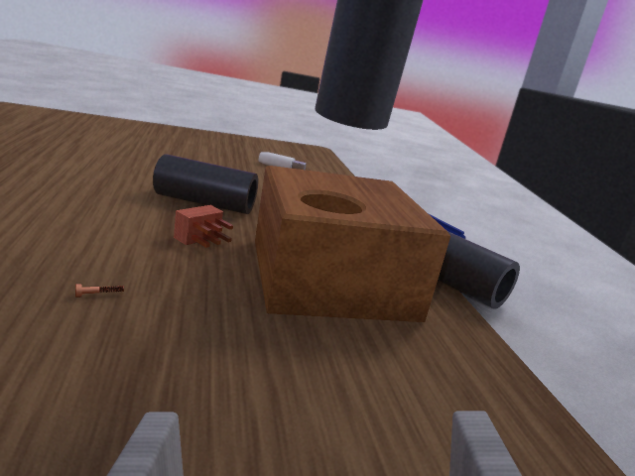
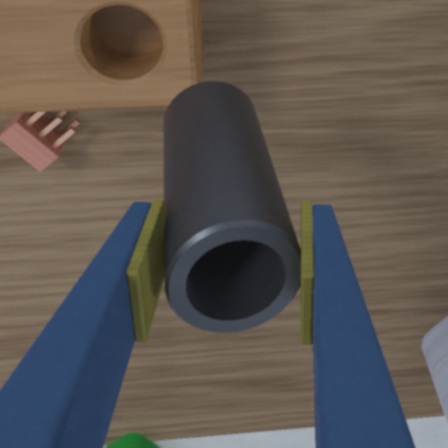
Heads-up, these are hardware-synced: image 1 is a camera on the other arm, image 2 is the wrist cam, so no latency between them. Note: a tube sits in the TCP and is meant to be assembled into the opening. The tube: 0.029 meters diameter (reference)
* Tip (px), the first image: (351, 116)
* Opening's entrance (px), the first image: (331, 201)
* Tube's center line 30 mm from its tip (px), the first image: (371, 35)
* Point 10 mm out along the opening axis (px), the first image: (335, 181)
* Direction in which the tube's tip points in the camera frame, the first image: [-0.21, 0.86, 0.47]
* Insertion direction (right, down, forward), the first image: [-0.18, 0.91, 0.36]
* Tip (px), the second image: (210, 123)
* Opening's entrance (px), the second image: (120, 45)
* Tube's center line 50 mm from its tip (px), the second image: (227, 228)
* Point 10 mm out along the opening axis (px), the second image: (115, 55)
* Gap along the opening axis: 46 mm
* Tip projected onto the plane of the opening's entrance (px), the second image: (215, 63)
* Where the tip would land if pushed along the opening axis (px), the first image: (329, 226)
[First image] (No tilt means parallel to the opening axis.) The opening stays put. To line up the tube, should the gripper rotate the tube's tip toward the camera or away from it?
Rotate the tip 7° toward the camera.
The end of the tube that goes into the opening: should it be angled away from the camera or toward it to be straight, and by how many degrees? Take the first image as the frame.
Toward the camera, 7°
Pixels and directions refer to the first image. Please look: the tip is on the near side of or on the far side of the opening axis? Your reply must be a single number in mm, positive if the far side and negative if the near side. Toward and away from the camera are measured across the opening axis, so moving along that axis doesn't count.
-36
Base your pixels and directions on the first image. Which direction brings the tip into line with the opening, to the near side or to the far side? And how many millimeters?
Far side, 36 mm
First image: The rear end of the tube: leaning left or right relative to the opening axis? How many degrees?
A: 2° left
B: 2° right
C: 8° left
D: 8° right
B
